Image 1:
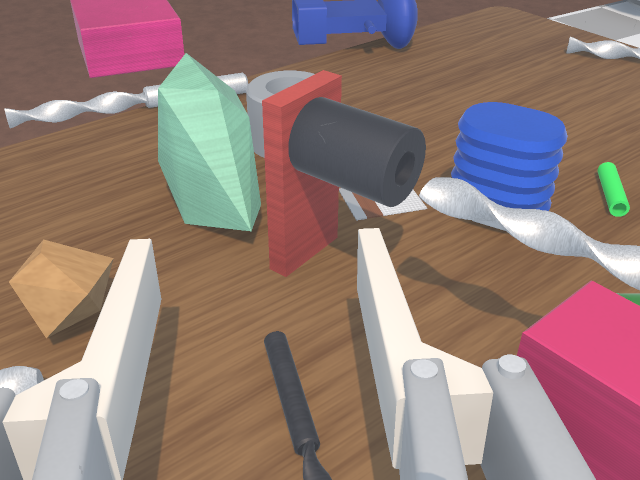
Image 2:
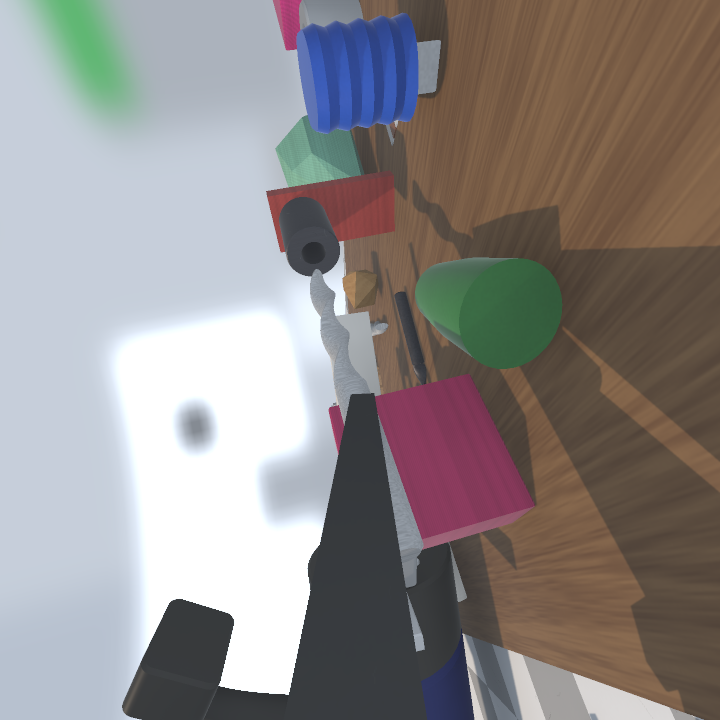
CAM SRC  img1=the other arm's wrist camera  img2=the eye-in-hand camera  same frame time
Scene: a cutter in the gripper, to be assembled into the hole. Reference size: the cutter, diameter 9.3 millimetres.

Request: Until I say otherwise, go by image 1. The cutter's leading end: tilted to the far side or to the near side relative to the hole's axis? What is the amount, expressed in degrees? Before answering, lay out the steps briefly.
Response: If it were straight, the cutter would be seen about 67° from end-on
It's seen about 67° from end-on
Its tail end leans 67 - 67 = 0°
Final answer: 0 degrees
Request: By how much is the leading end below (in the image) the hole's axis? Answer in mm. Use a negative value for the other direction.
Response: 2.5
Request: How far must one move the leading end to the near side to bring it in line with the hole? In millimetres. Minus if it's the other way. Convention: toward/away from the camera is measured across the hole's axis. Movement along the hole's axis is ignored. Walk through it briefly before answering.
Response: Image 1: leading end at (428, 187), hole at (405, 168)
Image 2: leading end at (318, 279), hole at (313, 253)
Let g be the gap along the axis, d the offset away from image 1's camera, and s the offset downward in image 1
s ≈ 2.5 mm
In image 1 it looks 7.3 mm out along the axis: 0.9 g + 0.43 d = 7.3
In image 2 it looks 9.9 mm out along the axis: 0.48 g - 0.66 d + 0.57 s = 9.9
Solving: g = 10.6 mm, d = -5.2 mm
Final answer: -5.2
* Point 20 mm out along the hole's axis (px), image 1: (473, 193)
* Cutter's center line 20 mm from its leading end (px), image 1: (502, 215)
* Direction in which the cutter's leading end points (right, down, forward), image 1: [-0.79, -0.37, 0.49]
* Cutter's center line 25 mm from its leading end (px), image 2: (329, 317)
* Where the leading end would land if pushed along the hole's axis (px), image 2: (314, 265)
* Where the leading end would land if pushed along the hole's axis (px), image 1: (393, 174)
